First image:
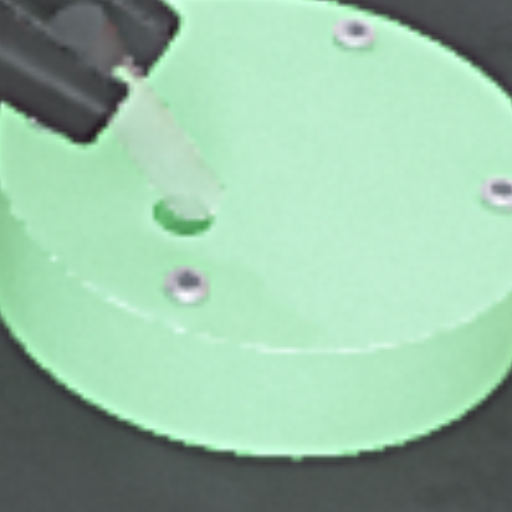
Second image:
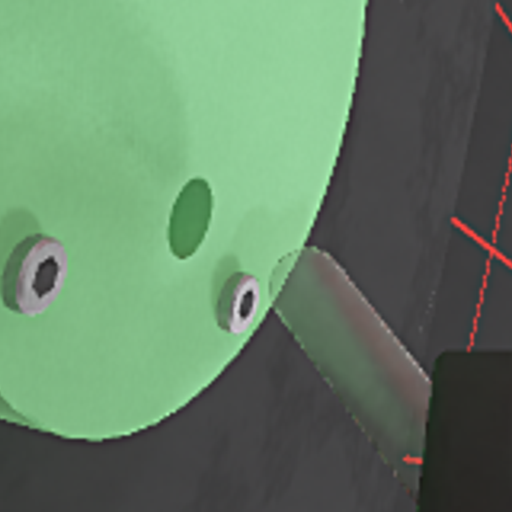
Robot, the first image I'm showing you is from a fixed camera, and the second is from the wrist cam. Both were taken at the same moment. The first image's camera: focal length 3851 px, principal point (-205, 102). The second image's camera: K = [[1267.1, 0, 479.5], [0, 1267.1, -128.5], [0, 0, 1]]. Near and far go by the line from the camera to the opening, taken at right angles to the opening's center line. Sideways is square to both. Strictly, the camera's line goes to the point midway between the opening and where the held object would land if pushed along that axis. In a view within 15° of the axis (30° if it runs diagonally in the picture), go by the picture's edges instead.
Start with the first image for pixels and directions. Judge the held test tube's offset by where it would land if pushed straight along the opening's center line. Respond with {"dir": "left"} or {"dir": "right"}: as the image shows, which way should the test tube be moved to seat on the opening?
{"dir": "left"}
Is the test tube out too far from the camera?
No
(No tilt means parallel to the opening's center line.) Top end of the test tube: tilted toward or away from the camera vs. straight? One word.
toward
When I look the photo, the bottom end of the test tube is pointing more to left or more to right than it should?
right
